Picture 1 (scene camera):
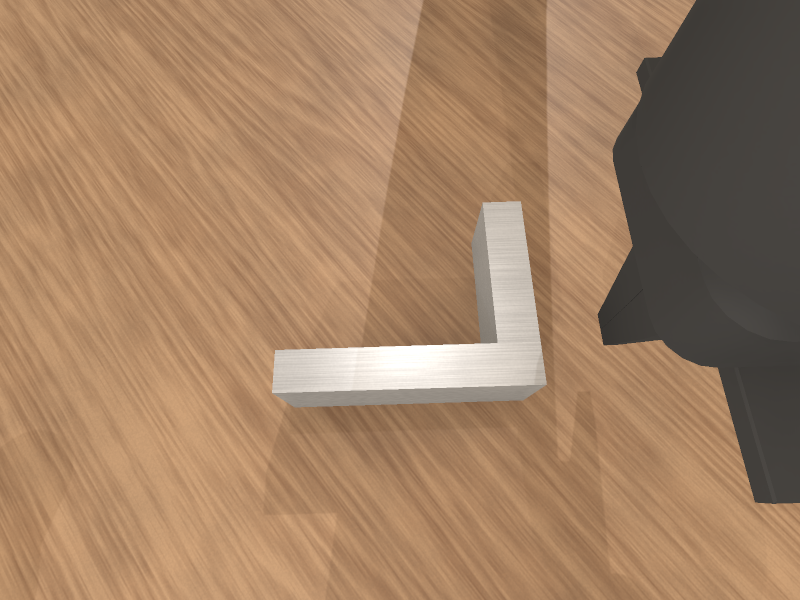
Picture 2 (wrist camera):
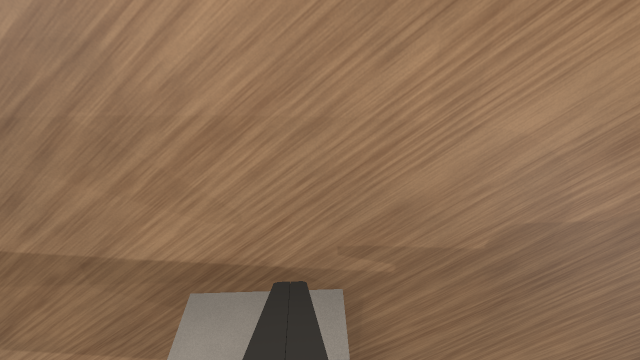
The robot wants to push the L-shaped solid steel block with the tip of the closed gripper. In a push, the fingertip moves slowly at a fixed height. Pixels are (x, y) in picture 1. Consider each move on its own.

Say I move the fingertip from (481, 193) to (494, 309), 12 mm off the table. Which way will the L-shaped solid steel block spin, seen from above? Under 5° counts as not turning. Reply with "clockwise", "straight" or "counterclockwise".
clockwise

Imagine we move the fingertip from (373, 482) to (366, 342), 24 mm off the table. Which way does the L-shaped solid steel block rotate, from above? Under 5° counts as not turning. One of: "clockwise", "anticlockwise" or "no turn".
clockwise

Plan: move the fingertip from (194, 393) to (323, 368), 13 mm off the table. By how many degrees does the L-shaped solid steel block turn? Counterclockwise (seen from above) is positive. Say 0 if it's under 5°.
0
